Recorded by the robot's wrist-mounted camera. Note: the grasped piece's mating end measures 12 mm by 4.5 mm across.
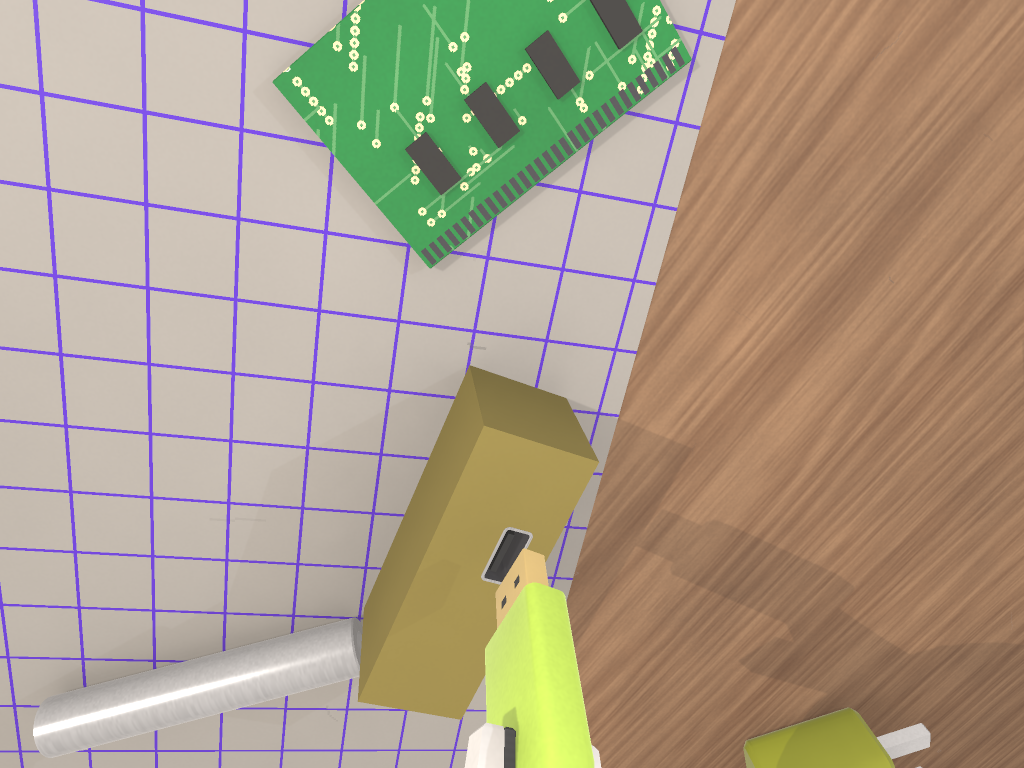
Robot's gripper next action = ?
Swing the grasped piece's back end 6° right, pivoting on its tip. Twist it 3° counterclockwise, as seen from its back end. Move the grasped piece 1.7 mm left and 2.5 mm away from the camera. Then guide it straight in.
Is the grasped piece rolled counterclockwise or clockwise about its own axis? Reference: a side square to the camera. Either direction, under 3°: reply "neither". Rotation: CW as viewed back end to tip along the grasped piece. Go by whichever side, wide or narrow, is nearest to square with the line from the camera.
Clockwise
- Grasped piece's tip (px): (519, 573)
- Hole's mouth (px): (506, 556)
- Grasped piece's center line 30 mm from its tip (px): (532, 713)
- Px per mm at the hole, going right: 5.0
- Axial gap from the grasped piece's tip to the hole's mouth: 8.7 mm
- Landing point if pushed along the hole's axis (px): (512, 545)
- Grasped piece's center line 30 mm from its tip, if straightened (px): (551, 708)
